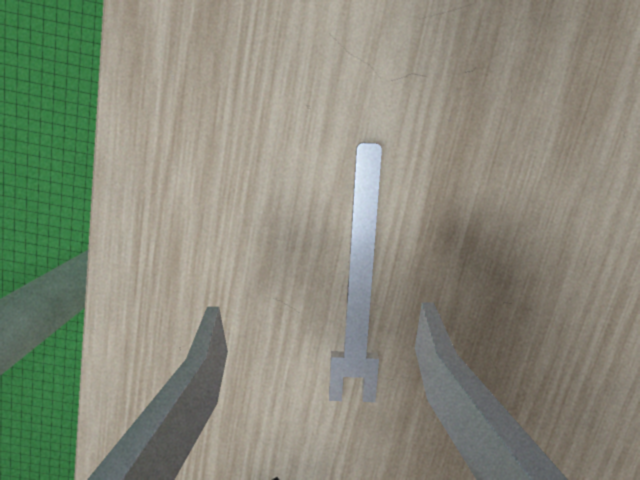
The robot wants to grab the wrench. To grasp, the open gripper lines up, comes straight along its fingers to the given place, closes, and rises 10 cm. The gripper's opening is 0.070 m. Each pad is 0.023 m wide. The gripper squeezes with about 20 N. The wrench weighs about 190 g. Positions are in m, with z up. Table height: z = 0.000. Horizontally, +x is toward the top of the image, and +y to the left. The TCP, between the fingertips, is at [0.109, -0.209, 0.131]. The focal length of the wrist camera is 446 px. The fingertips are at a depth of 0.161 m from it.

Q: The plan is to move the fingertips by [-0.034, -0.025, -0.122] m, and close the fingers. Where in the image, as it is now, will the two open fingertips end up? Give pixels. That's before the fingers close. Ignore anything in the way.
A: [303, 291] and [412, 289]

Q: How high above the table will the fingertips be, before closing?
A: 0.009 m

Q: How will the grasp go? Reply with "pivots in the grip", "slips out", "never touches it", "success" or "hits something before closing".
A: success
